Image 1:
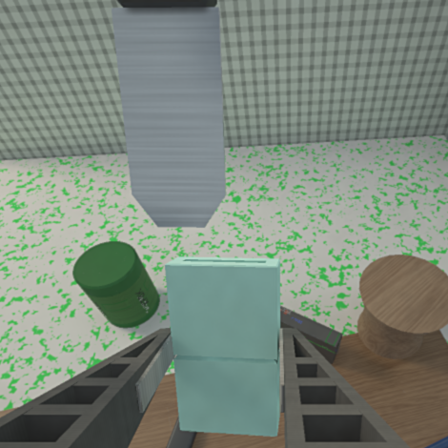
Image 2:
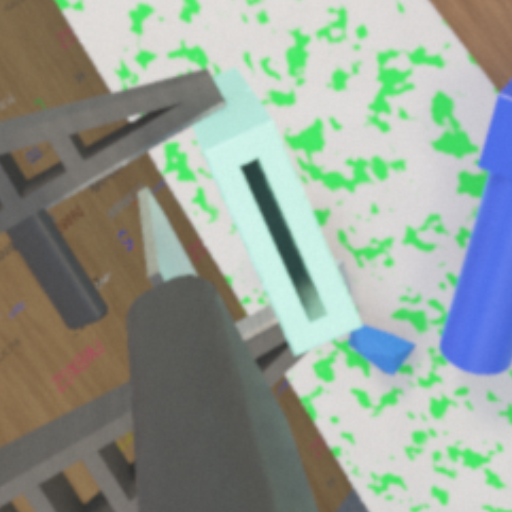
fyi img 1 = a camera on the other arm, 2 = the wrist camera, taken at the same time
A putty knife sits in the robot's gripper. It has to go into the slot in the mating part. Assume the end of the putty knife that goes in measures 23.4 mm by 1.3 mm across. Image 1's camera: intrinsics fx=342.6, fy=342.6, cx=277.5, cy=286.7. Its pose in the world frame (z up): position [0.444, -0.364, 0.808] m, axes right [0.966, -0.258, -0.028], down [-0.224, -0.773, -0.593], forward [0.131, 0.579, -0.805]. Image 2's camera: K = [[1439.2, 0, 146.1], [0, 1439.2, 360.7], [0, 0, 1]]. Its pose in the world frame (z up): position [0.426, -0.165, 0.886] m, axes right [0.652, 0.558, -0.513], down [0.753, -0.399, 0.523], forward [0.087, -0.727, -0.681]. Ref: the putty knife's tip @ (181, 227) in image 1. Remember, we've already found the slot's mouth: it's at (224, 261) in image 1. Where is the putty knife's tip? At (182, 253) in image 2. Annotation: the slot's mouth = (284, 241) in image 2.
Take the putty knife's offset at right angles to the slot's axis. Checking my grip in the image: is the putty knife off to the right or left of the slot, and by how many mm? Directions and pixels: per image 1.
Left, 11.1 mm
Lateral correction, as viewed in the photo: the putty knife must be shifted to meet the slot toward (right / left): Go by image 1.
Right
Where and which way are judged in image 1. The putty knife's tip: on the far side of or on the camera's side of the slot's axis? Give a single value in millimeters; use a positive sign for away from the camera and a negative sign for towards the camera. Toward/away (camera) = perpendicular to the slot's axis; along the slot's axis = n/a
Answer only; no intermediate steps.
-10.1
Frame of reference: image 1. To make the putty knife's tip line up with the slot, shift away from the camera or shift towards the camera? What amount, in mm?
10.1 mm away
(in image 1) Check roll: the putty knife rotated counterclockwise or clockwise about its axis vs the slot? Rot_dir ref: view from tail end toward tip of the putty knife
Counterclockwise
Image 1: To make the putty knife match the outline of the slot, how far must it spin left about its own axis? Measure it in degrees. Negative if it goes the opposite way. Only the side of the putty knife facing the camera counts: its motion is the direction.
3
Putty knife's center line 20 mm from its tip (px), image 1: (175, 143)
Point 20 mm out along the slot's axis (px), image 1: (221, 192)
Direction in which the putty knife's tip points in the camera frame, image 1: [-0.01, 0.96, 0.29]
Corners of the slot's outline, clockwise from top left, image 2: (239, 166), (258, 157), (328, 314), (309, 323)
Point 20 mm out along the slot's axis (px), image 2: (303, 280)
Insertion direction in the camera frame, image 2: [-0.03, -0.32, 0.95]
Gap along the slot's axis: 11.5 mm
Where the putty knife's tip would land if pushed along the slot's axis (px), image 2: (178, 232)
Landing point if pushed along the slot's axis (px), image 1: (184, 270)
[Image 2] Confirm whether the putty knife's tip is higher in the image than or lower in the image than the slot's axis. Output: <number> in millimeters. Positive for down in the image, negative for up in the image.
-1.4
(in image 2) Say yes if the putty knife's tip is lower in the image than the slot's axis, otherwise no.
No
